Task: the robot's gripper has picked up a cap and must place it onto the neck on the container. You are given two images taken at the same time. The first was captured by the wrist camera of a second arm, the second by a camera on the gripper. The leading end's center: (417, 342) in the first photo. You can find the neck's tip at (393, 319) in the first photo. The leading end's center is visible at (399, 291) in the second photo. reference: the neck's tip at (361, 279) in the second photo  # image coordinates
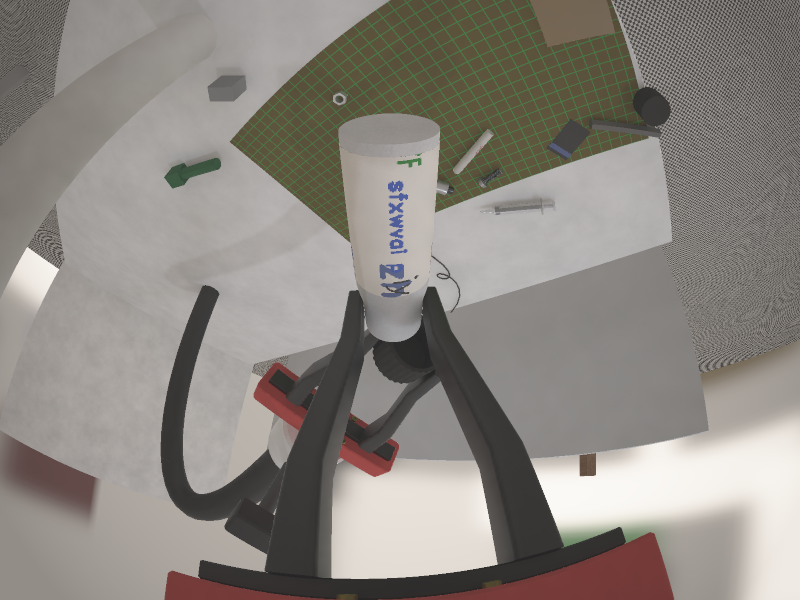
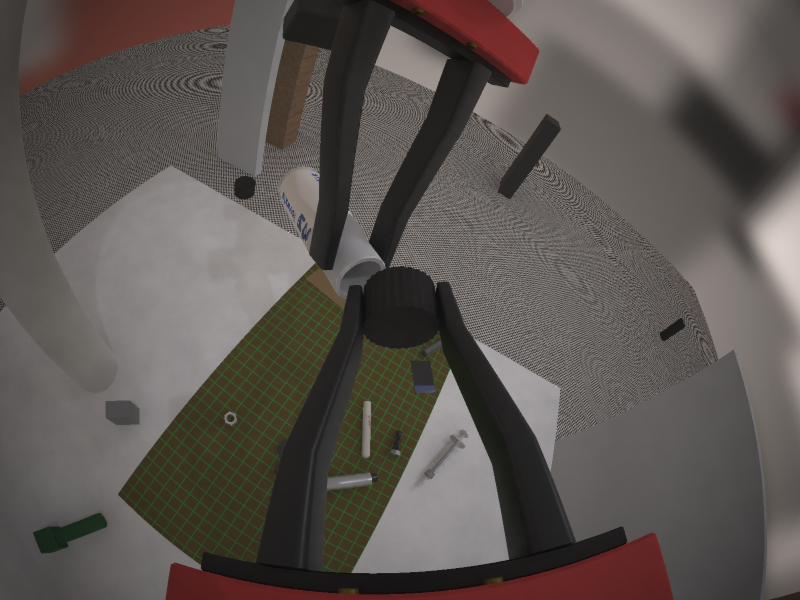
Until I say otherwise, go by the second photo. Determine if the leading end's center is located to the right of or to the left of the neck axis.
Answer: right

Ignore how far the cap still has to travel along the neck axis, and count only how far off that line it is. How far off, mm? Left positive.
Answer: -12 mm

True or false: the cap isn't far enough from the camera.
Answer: False

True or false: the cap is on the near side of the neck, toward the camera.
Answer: False

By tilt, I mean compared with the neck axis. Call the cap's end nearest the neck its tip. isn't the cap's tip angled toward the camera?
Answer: no

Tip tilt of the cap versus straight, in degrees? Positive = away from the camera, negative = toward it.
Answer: +12°

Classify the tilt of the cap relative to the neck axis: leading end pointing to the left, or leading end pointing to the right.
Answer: right

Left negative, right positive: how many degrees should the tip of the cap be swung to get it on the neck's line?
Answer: -26°
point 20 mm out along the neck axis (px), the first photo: (394, 341)
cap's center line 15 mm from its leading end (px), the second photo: (400, 316)
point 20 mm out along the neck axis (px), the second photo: (380, 307)
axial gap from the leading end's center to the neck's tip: 15 mm
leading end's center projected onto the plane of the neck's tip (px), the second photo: (384, 271)
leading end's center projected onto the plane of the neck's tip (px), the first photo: (418, 325)

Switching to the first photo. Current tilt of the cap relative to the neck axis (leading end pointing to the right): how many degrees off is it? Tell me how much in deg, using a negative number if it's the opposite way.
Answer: 26
